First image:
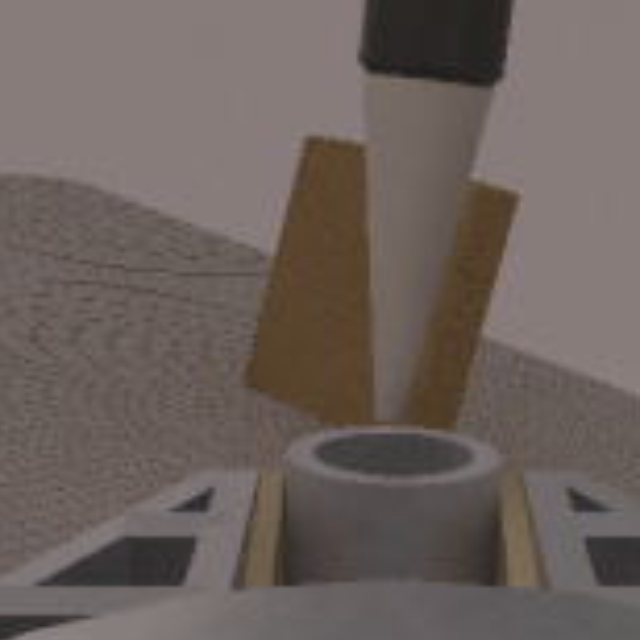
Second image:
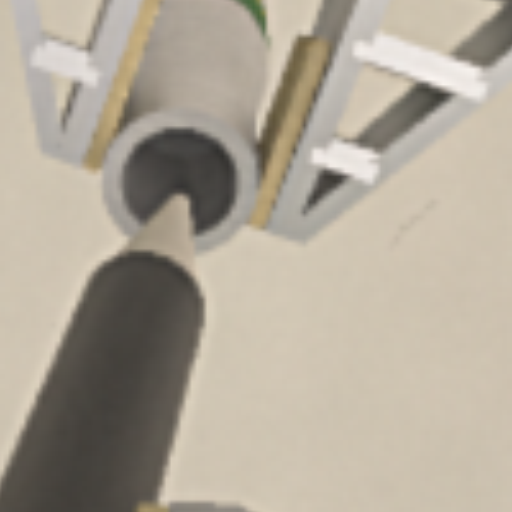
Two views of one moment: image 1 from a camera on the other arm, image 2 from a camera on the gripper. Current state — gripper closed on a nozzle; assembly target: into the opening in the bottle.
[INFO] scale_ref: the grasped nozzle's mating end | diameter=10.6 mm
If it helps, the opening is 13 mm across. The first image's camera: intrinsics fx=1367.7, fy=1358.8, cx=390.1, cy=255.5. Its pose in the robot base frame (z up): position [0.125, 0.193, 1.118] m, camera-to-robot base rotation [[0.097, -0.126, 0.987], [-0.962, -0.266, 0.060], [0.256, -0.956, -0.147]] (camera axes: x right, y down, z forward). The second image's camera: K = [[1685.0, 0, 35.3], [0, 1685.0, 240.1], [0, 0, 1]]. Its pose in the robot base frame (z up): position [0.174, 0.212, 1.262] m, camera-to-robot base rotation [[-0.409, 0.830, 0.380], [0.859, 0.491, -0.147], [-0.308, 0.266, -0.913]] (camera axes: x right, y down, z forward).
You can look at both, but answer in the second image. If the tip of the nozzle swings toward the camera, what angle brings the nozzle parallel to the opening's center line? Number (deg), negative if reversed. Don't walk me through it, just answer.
0

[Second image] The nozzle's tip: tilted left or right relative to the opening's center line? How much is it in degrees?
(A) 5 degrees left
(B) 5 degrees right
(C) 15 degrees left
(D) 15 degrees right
B

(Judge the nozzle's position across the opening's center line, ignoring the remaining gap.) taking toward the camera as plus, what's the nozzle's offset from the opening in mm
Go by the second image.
-1.4 mm

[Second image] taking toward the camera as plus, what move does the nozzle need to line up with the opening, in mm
+1.4 mm

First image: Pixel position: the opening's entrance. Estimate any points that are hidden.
(393, 453)

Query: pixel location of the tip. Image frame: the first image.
(388, 418)

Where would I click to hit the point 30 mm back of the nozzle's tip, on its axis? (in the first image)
(432, 53)

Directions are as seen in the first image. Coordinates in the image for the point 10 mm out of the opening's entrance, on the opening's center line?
(397, 332)

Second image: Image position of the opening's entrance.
(179, 183)

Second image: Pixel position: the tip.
(179, 204)

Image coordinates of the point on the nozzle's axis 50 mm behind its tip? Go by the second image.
(107, 413)

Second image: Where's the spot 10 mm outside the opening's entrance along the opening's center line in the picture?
(177, 216)

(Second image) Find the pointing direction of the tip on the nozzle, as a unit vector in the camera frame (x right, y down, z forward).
[0.20, -0.36, 0.91]

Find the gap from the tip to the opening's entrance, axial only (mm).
2.5 mm

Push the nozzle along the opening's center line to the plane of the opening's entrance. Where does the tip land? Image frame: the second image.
(179, 196)

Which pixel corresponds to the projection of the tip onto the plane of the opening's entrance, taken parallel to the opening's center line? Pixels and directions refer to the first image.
(387, 448)
